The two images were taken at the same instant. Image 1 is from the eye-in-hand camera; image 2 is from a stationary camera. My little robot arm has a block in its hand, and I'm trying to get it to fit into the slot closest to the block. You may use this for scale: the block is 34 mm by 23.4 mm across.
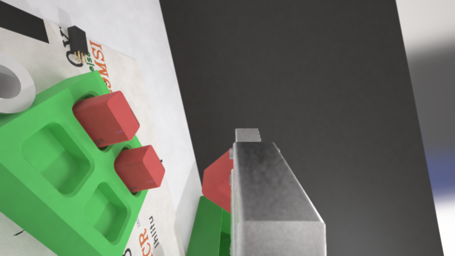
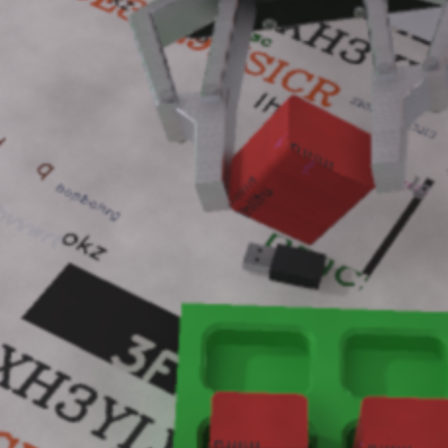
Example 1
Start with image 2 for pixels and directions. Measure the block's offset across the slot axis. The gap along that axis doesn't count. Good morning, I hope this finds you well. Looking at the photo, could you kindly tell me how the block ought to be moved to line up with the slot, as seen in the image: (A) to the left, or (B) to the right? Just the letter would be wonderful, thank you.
A
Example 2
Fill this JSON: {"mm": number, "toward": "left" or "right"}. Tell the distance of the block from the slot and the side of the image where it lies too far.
{"mm": 1.2, "toward": "right"}
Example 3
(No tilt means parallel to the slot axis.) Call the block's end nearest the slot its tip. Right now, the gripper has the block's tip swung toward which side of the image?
Left
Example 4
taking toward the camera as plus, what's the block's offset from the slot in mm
-2.8 mm
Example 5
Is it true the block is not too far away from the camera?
No
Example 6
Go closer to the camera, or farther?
Closer.
